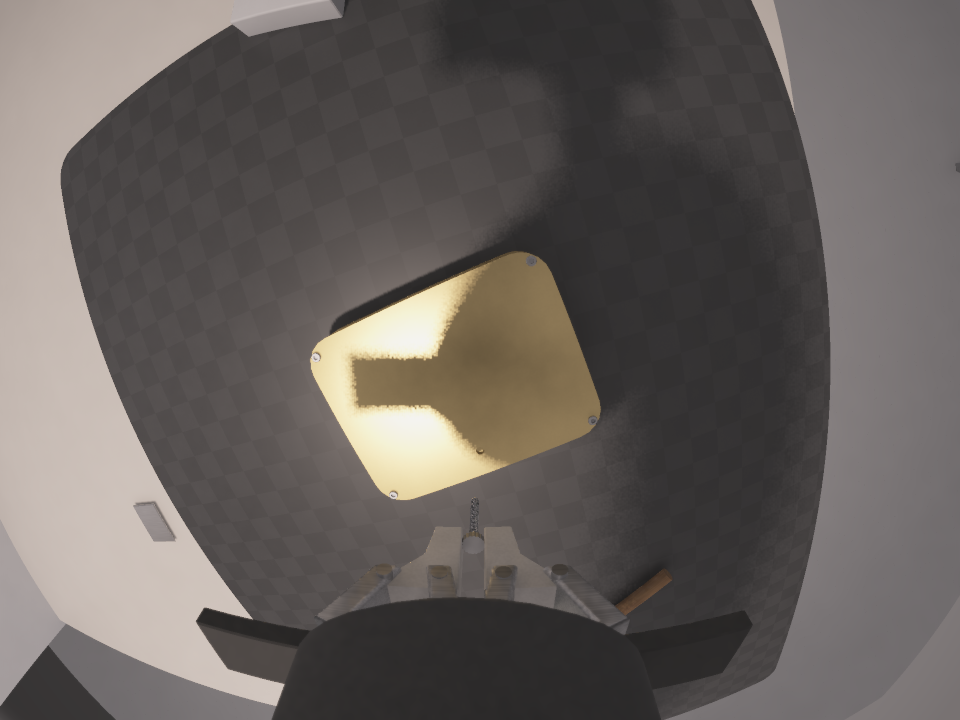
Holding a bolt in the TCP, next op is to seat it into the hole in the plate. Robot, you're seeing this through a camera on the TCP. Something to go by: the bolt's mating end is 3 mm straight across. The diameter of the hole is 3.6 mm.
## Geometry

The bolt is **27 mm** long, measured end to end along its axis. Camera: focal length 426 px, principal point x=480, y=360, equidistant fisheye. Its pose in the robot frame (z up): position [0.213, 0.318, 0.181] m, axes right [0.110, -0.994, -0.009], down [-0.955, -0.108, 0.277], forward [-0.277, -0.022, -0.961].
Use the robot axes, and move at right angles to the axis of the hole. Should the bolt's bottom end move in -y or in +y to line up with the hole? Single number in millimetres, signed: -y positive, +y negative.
+1.3
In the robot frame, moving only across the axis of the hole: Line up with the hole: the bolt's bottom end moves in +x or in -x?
+x
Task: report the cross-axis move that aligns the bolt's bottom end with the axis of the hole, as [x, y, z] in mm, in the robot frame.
[2.7, -1.3, 0.0]
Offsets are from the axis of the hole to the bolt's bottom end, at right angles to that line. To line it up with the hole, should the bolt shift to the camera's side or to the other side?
the camera's side
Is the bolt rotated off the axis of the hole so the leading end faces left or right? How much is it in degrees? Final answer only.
0°
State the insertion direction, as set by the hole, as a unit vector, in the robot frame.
[0.00, 0.00, -1.00]
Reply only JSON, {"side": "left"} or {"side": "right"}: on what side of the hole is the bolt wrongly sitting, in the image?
{"side": "left"}
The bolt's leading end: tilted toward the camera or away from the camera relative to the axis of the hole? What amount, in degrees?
4° away
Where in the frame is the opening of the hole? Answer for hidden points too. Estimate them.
x=480, y=450
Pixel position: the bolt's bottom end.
x=475, y=500
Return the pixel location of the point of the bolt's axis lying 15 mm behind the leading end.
x=474, y=523
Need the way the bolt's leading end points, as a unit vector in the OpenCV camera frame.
[0.01, -0.21, 0.98]
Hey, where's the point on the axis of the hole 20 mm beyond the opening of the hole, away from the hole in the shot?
x=479, y=475
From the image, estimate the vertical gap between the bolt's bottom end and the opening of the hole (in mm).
33.8
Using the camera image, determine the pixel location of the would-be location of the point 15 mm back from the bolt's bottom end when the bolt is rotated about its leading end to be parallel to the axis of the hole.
x=474, y=526
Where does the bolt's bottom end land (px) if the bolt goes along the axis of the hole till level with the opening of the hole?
x=476, y=455
